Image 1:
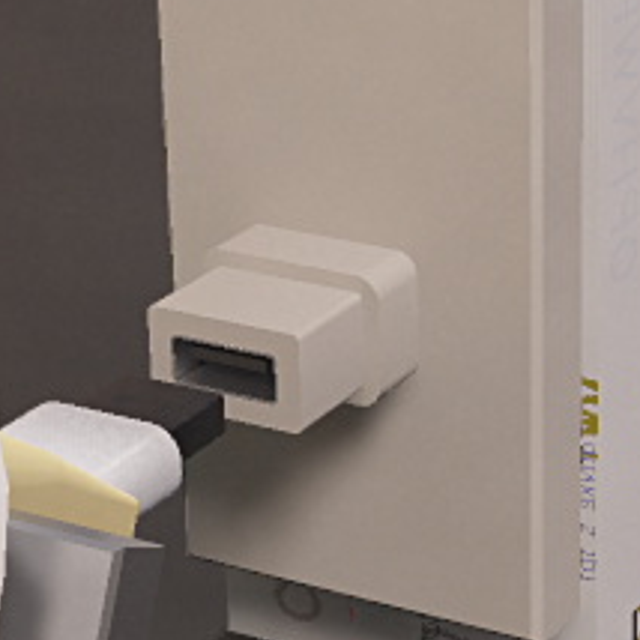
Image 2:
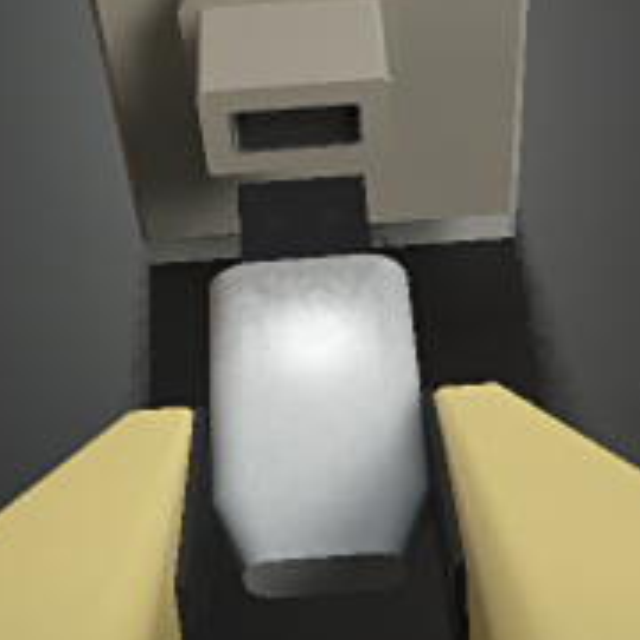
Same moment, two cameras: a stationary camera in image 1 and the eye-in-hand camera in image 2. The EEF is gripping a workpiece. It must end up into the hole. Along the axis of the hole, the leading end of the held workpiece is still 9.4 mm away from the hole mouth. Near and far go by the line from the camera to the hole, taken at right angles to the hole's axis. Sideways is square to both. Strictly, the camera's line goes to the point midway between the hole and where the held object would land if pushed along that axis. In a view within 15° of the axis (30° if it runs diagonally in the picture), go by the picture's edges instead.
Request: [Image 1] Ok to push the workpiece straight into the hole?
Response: Yes. It's lined up and straight, so push it straight in.

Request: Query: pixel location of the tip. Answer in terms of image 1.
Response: [176, 402]

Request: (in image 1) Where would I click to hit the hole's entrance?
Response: [224, 369]

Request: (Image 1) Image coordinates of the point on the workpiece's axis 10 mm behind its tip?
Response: [120, 439]

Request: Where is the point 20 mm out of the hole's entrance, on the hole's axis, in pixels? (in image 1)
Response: [114, 440]

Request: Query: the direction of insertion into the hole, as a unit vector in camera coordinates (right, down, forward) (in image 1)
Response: [0.46, -0.34, 0.82]

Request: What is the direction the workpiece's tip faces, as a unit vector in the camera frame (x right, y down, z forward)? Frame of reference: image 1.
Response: [0.45, -0.35, 0.82]

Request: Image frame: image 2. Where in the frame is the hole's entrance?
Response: [296, 128]

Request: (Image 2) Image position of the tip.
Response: [302, 193]

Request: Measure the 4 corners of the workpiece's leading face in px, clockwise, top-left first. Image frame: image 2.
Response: [238, 181], [364, 171], [365, 205], [242, 214]

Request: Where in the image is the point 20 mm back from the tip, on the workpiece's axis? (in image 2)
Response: [312, 353]

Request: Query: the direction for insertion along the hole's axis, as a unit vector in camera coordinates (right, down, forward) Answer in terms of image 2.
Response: [-0.05, -0.76, 0.65]

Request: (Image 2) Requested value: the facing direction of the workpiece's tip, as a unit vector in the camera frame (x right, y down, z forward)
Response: [-0.05, -0.76, 0.65]

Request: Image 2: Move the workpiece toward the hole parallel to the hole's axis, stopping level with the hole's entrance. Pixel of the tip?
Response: [299, 128]

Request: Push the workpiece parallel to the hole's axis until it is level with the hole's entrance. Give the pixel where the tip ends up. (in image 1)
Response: [226, 370]
